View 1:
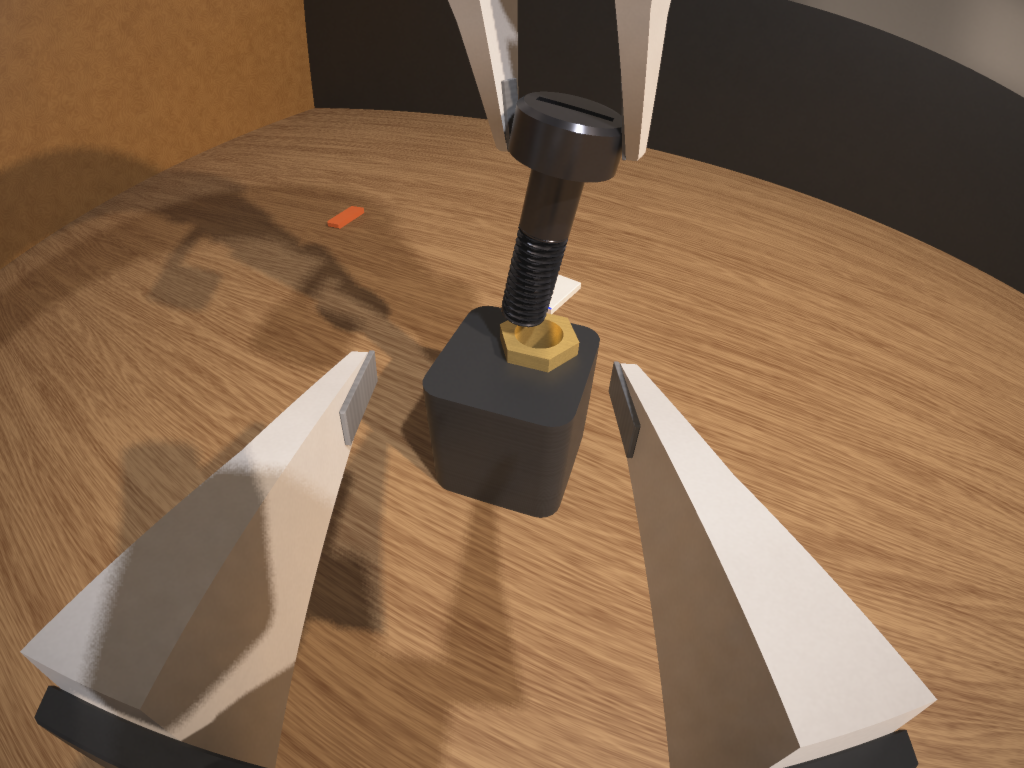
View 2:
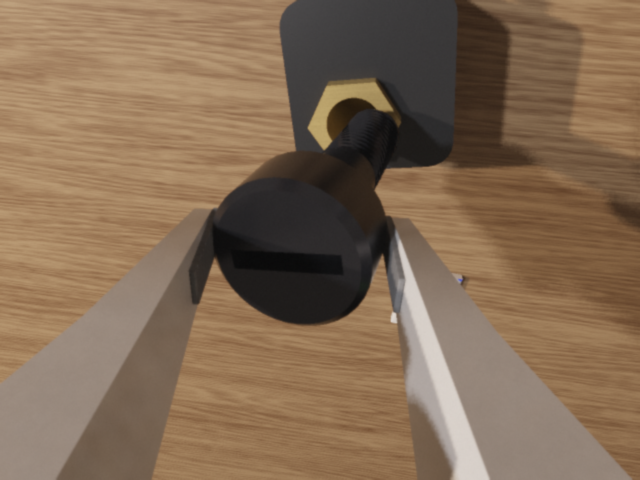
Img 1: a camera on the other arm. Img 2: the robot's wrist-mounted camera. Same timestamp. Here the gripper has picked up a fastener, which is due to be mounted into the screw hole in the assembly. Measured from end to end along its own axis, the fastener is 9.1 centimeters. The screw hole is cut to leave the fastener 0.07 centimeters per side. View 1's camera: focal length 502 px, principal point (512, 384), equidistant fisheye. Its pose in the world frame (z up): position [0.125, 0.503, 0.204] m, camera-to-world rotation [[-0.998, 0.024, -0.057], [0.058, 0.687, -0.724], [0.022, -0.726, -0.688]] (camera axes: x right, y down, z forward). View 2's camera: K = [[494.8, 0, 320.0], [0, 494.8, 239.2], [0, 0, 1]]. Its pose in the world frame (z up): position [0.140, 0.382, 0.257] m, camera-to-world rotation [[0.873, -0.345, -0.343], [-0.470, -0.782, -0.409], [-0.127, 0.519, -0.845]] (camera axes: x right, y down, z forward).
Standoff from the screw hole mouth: 7.8 mm
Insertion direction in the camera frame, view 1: [-0.02, 0.73, 0.69]
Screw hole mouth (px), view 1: (539, 333)
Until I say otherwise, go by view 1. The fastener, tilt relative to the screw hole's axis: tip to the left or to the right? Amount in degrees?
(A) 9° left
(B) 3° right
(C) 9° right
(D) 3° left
A
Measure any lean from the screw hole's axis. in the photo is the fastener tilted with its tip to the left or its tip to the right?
left
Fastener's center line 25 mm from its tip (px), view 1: (535, 266)
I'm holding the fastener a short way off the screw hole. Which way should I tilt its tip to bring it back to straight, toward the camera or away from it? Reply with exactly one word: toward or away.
toward
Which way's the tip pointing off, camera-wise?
Away from the camera.
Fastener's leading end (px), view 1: (523, 312)
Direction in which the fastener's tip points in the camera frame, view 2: [0.30, -0.48, 0.82]
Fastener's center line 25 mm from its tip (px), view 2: (357, 157)
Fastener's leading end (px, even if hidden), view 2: (373, 134)
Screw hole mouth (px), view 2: (353, 125)
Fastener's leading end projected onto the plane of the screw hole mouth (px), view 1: (522, 327)
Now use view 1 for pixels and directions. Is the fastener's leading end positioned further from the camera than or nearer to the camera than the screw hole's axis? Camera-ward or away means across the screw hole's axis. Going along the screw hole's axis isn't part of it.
Further
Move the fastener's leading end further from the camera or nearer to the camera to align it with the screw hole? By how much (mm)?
3.5 mm nearer
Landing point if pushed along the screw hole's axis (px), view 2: (374, 127)
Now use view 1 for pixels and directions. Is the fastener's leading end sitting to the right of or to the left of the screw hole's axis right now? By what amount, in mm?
7.3 mm left
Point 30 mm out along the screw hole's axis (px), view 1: (543, 273)
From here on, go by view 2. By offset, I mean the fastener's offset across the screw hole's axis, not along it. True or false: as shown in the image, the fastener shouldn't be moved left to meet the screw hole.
False
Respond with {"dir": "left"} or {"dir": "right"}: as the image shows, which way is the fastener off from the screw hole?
{"dir": "right"}
